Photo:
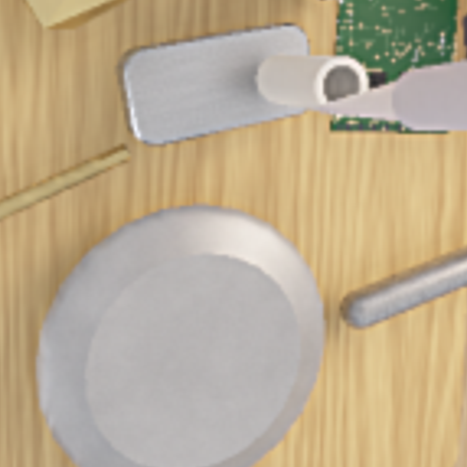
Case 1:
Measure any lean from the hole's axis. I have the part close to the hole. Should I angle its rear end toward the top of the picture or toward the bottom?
Bottom
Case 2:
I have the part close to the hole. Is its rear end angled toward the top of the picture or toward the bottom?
Top
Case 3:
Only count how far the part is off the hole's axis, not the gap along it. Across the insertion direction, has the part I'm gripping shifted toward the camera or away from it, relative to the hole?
It has shifted toward the camera.
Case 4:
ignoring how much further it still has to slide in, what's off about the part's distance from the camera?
it's too close
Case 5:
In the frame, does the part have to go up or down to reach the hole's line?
It has to go up in the frame.
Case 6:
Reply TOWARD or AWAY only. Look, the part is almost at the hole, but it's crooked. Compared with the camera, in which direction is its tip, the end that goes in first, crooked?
AWAY
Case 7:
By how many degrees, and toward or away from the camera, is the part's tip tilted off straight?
6 degrees, away from the camera.
